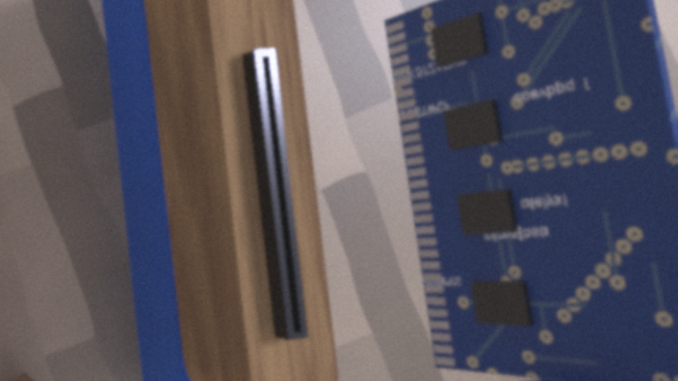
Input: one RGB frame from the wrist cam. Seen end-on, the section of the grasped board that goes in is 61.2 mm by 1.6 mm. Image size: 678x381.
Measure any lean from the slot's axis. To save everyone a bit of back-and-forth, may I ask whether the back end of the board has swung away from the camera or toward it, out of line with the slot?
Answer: Away
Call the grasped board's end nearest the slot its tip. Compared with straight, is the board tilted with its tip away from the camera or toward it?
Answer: It's tilted with its tip toward the camera.
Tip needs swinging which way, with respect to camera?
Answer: Away from the camera.
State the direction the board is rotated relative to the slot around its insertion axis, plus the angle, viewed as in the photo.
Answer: clockwise, 2.8°
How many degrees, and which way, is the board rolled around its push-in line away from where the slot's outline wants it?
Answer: 2.8° clockwise.
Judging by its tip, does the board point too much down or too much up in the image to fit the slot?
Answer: down
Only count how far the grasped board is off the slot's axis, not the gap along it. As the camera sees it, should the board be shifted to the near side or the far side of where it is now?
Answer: the far side
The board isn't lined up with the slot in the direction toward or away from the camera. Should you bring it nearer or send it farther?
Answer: Farther
